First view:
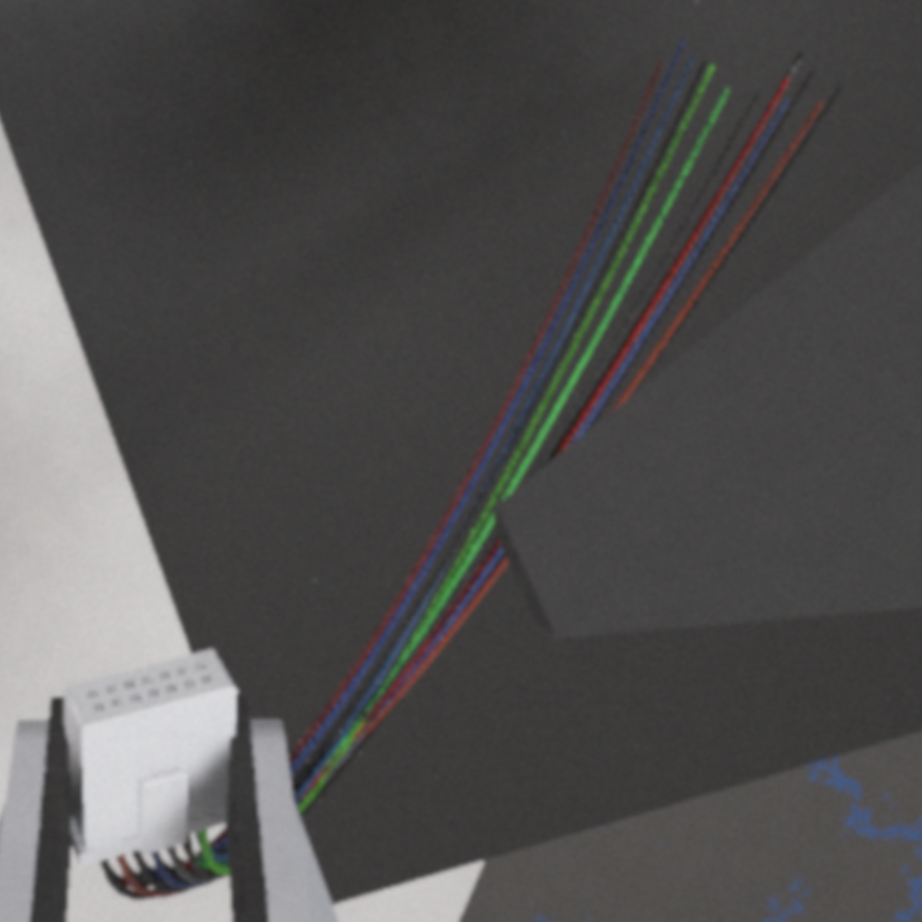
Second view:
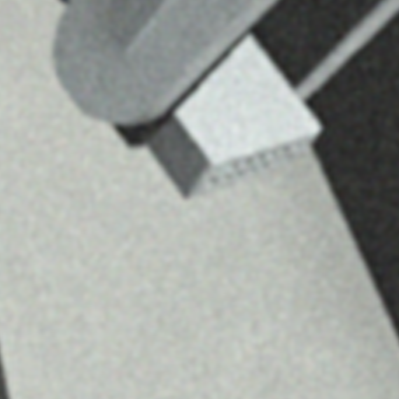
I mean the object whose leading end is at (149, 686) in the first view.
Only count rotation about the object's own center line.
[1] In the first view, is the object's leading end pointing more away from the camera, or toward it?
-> Toward
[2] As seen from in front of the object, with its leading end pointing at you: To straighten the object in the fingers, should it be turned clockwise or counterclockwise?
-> Clockwise
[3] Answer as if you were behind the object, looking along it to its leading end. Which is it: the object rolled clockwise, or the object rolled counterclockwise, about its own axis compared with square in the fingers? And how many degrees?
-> Clockwise, 20°
